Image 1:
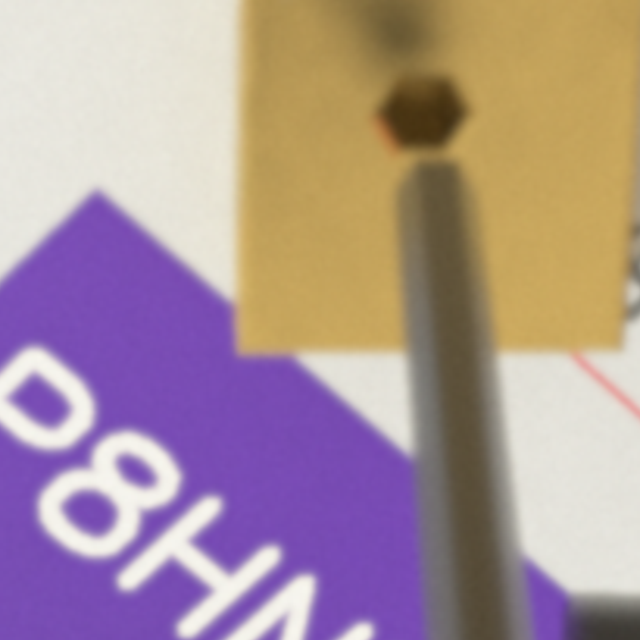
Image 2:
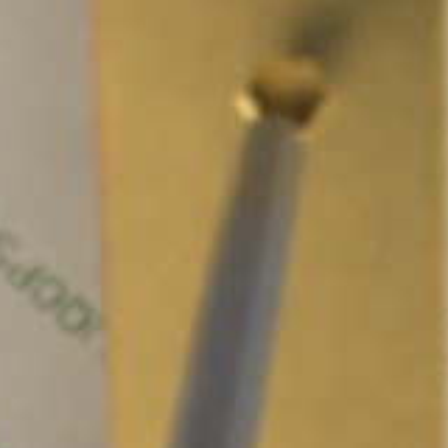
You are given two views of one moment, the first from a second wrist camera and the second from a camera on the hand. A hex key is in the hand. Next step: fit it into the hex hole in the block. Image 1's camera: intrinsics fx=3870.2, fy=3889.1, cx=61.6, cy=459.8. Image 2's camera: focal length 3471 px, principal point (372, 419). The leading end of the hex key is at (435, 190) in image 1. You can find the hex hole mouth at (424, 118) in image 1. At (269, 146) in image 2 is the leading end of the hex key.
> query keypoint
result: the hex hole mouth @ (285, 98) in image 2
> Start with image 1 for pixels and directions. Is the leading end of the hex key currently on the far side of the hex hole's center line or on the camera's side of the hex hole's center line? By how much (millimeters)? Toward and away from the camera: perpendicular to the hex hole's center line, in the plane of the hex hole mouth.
0.0 mm
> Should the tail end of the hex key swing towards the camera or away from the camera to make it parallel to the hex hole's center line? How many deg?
Away, 3 deg
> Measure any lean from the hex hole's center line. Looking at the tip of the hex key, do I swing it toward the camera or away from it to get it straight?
Toward
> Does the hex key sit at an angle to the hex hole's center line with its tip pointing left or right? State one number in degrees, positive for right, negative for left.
1
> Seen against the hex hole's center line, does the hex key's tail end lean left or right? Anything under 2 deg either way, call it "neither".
neither
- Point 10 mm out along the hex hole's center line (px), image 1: (441, 223)
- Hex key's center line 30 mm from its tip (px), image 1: (469, 534)
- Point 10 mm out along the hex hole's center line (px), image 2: (261, 169)
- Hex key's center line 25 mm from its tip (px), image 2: (222, 387)
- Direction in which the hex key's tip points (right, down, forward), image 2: [0.05, -0.45, 0.89]
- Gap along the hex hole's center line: 6.9 mm
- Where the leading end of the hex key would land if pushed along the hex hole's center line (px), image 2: (285, 98)
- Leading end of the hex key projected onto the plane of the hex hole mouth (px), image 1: (423, 119)
